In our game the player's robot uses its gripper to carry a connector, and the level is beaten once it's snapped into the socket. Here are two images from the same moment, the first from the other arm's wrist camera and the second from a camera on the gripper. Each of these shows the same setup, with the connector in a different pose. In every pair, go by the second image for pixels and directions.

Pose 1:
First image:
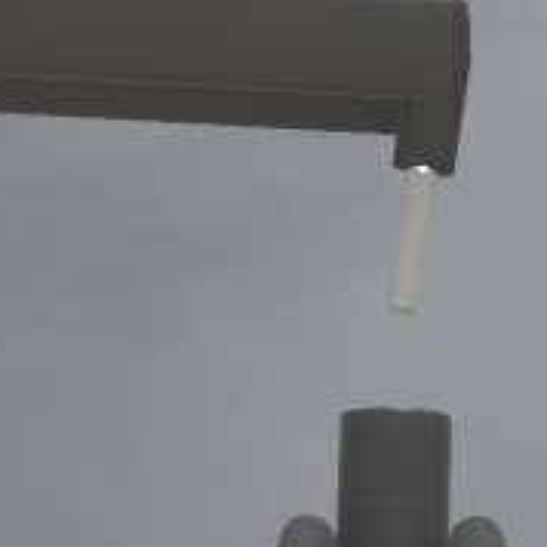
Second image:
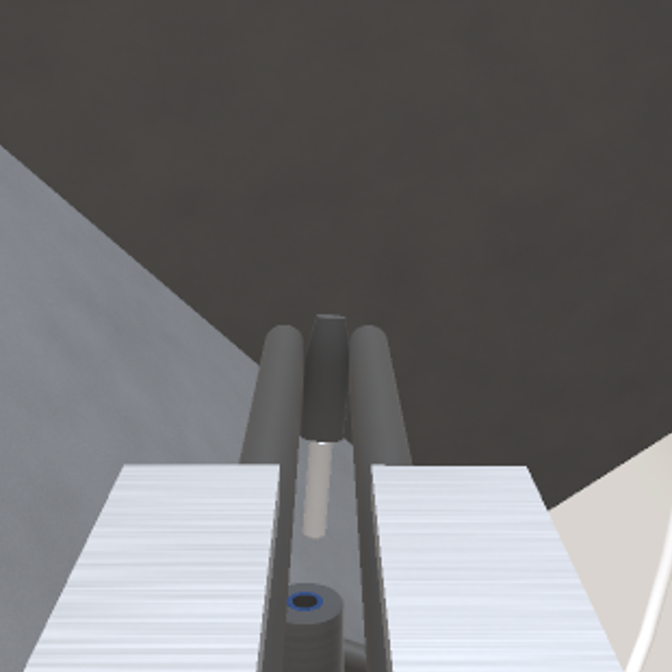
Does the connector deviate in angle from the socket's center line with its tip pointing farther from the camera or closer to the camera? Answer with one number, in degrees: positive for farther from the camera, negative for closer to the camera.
-6.7

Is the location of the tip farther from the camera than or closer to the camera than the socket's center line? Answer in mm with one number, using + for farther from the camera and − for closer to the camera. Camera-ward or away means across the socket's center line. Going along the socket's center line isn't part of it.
0.1

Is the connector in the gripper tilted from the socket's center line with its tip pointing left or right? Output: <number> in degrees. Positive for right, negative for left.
-4.3

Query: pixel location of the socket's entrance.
(304, 601)

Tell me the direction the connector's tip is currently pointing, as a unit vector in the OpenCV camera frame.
[-0.08, 0.99, 0.10]

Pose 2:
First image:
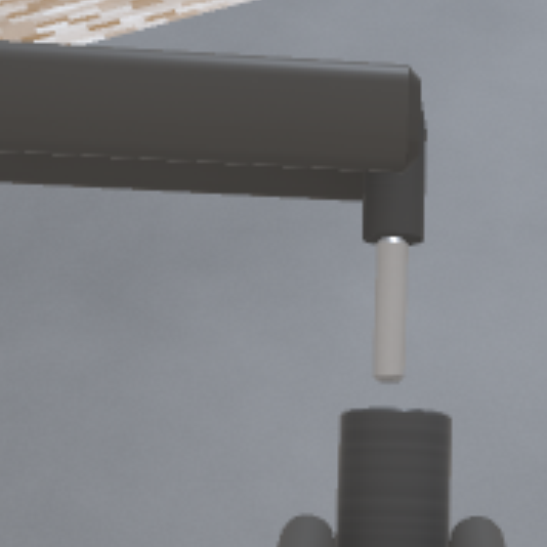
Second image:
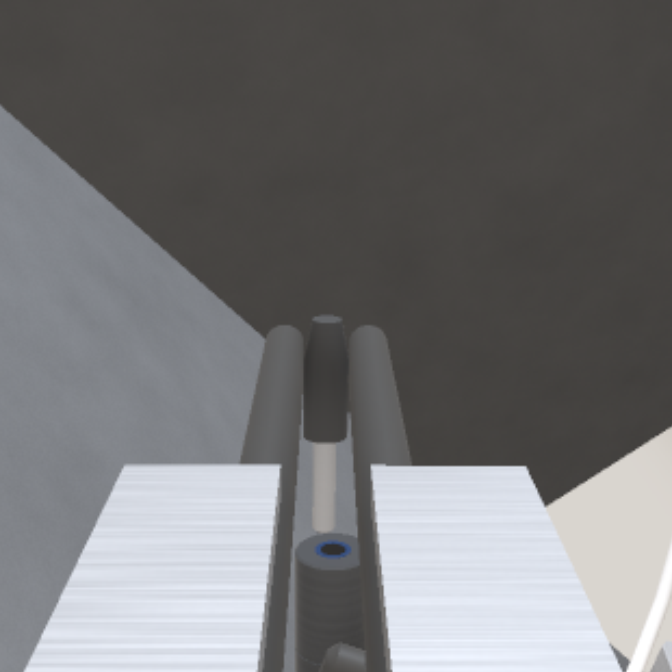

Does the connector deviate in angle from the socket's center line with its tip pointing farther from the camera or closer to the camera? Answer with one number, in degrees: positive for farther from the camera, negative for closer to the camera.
0.1

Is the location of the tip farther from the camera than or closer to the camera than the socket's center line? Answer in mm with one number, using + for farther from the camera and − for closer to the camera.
-1.0

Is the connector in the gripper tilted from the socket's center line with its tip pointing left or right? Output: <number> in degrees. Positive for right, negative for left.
-0.7

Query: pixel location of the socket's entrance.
(333, 549)

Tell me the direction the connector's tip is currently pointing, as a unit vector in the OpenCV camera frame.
[-0.02, 0.98, 0.22]

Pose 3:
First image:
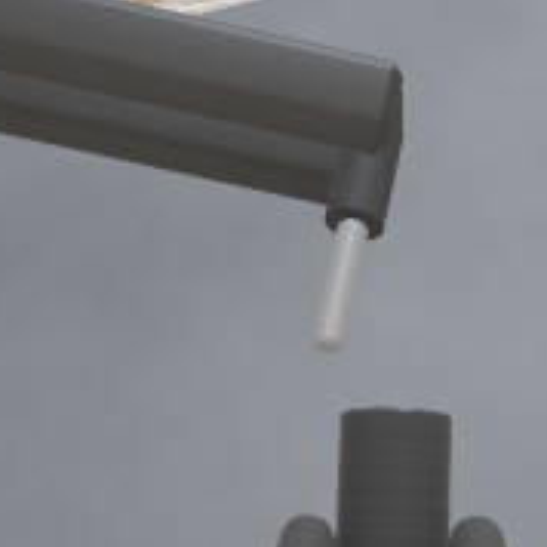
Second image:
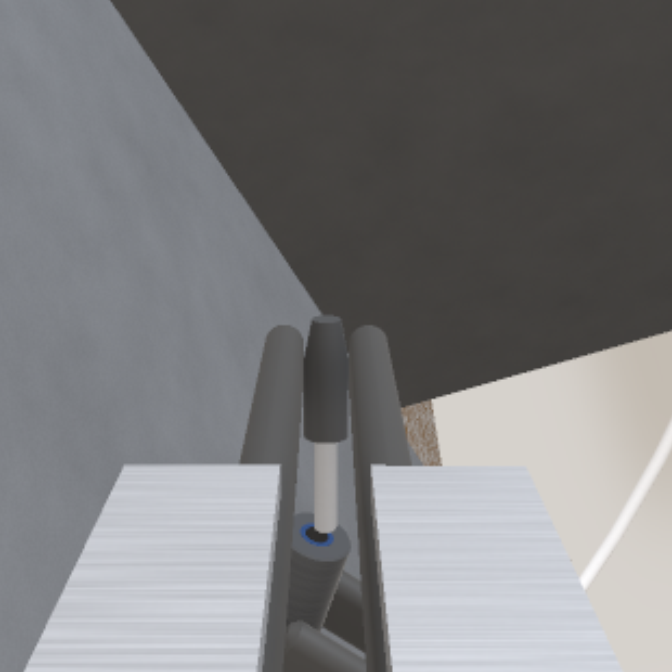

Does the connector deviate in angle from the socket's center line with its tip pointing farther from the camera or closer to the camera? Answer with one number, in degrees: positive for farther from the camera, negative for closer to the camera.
-7.6

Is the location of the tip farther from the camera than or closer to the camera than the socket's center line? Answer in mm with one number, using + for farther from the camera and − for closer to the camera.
-8.8

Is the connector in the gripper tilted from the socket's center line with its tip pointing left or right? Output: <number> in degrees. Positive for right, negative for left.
17.5

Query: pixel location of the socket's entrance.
(316, 534)

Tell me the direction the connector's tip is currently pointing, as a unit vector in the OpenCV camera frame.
[-0.01, 0.98, 0.22]

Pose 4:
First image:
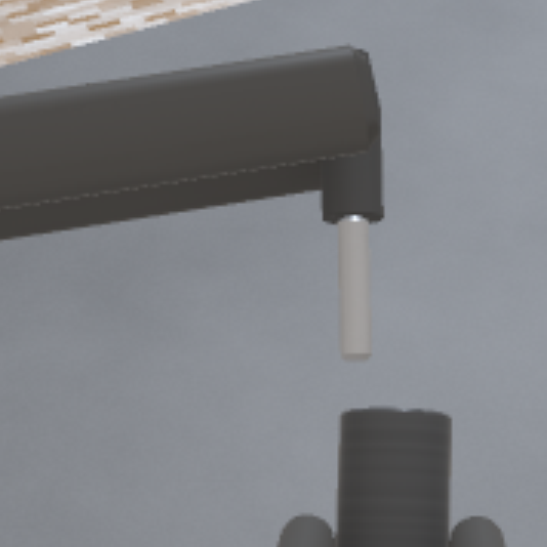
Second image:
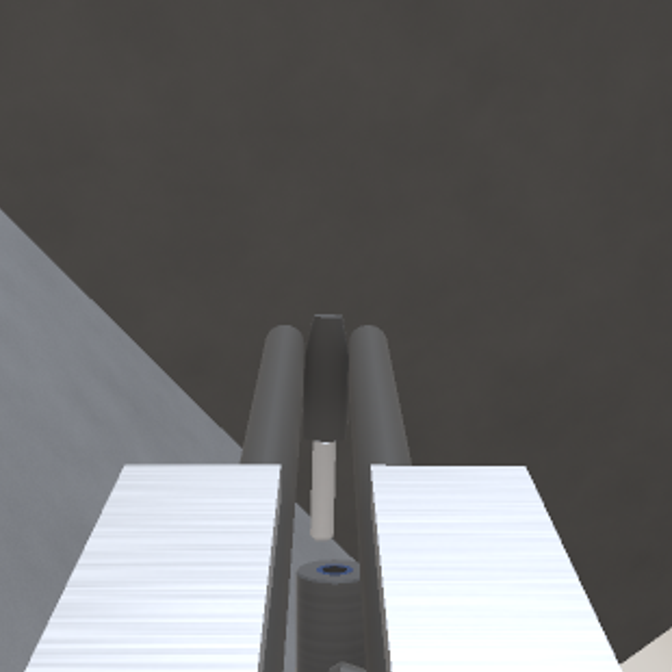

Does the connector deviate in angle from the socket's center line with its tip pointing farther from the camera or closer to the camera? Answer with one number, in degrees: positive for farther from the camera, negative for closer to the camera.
3.4

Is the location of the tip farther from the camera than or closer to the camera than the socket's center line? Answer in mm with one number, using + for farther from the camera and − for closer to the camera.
-5.0

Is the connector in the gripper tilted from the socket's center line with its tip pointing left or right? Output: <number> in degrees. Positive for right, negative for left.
-1.3

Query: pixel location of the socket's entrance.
(334, 569)

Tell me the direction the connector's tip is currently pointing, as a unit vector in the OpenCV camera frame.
[-0.03, 1.00, 0.07]

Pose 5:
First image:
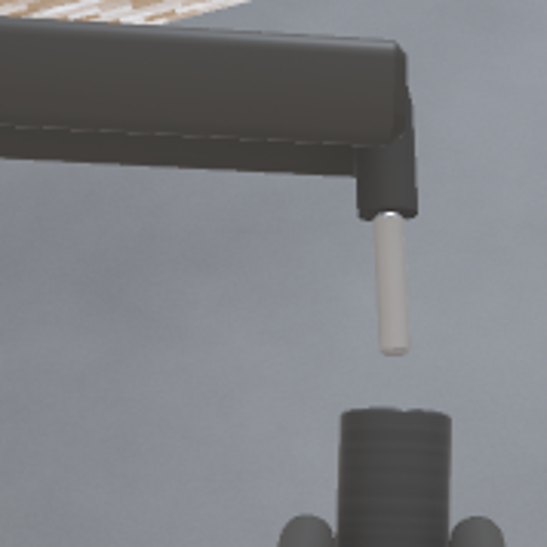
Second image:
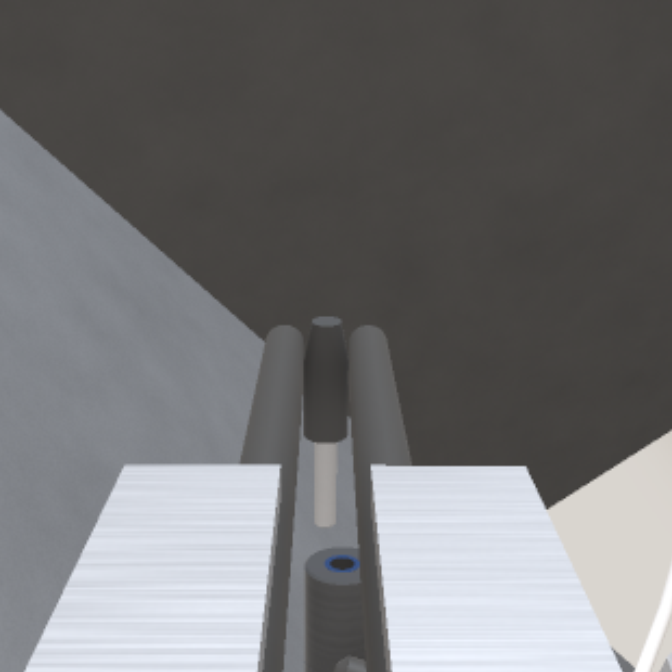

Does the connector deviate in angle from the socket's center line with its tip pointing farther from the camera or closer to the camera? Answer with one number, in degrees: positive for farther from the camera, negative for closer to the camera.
4.6

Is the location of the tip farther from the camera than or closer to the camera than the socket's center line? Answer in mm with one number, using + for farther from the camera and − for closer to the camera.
-0.1

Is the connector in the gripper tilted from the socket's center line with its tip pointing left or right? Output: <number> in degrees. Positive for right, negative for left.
-0.2

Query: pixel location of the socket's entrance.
(342, 563)

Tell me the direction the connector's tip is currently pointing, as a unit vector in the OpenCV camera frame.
[-0.01, 0.96, 0.30]

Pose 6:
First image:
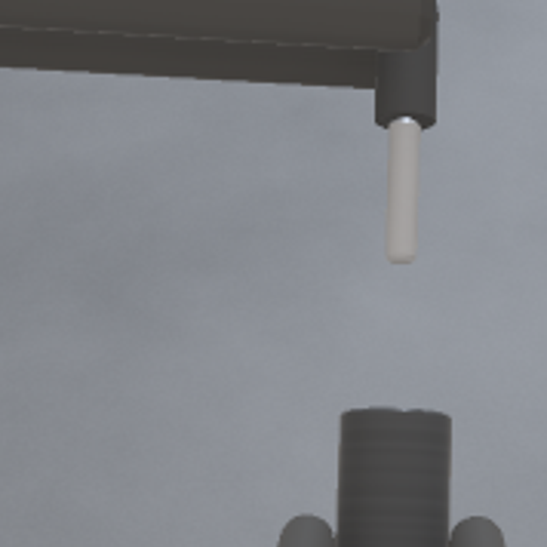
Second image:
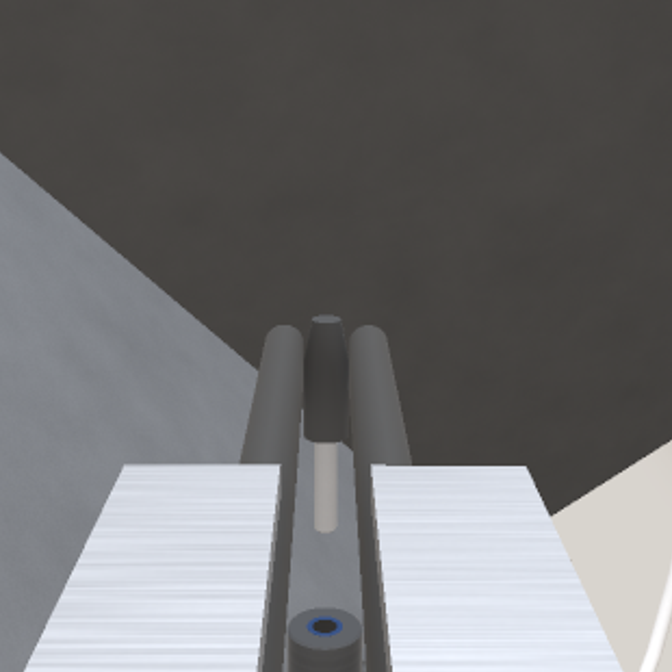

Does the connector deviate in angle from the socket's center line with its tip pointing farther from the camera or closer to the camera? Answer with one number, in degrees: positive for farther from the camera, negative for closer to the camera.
0.0

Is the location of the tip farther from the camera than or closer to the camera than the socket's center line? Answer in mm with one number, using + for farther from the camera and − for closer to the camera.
0.0

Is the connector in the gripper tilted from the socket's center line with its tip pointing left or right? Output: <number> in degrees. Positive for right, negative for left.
0.0

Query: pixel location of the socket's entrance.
(324, 626)

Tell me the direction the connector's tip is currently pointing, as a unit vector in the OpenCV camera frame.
[-0.01, 0.98, 0.22]
